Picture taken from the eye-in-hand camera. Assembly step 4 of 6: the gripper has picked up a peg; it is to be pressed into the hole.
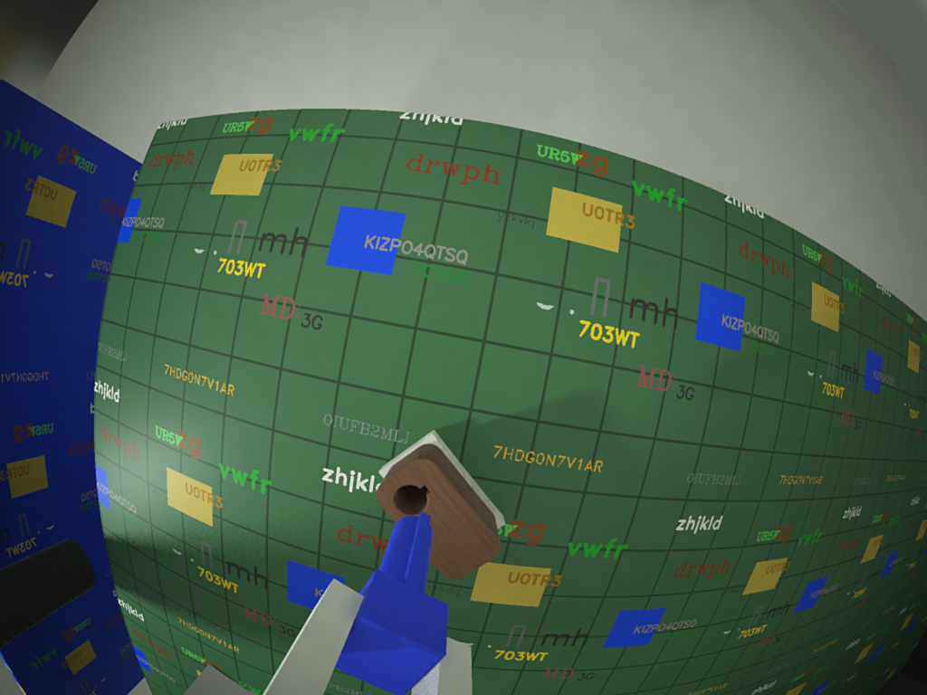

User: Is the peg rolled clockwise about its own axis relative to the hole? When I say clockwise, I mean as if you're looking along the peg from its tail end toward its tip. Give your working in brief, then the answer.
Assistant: Across its tip, its midline runs from (396, 523) to (430, 542)
Matched to the hole, that would run from (400, 518) to (425, 546)
So it's rolled about 21° counterclockwise
Answer: no
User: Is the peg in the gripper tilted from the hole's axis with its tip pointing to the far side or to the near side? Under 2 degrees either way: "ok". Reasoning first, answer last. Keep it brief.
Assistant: If it were straight, the peg would be seen about 28° from end-on
It's seen about 29° from end-on
Its tail end leans 29 - 28 = 1° to the far side, so its tip points to the near side
Answer: ok
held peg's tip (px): (413, 532)
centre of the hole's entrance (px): (410, 500)
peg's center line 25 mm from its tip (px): (406, 561)
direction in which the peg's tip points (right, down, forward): [-0.01, 0.00, 1.00]
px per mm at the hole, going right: 1.8
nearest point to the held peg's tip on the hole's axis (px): (399, 531)
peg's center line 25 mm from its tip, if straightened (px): (405, 560)
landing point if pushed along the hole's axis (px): (422, 502)
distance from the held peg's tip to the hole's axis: 6.3 mm
